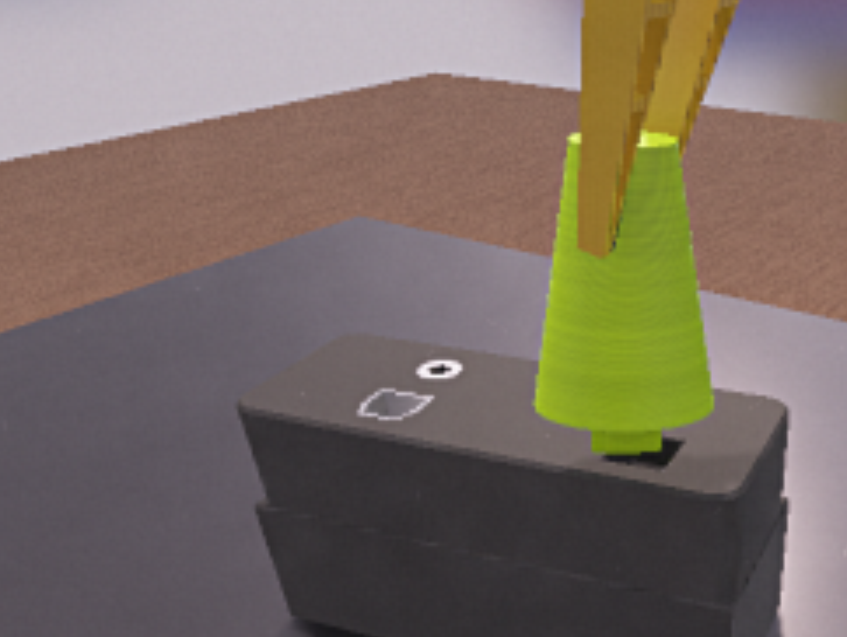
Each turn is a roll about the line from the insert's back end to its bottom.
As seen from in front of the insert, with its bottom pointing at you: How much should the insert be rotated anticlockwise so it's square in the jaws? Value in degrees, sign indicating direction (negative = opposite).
24
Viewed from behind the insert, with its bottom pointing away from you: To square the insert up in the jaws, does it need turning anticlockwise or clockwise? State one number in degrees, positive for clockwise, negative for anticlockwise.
24
